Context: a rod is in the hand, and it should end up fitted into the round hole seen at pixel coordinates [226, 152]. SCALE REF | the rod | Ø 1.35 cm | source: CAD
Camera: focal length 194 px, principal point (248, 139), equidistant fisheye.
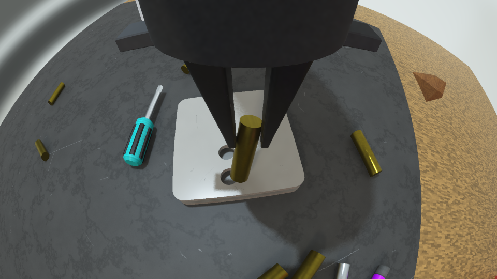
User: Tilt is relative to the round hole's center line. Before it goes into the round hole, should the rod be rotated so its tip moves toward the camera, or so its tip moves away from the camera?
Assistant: It should be rotated so its tip moves away from the camera.
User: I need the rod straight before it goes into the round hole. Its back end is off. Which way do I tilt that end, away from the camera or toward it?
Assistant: Toward the camera.
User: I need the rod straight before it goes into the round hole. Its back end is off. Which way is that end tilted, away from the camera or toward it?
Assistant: Away from the camera.
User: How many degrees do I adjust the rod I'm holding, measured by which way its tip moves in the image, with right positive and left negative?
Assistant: 14°
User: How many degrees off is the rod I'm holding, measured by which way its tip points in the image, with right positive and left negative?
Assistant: -14°
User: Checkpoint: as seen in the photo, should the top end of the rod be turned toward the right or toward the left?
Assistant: left
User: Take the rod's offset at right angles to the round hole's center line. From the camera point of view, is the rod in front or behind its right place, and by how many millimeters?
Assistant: In front, 25.4 mm
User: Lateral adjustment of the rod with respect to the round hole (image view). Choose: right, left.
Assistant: Left
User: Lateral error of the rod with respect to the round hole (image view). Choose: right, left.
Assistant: Right
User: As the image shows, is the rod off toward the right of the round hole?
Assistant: Yes
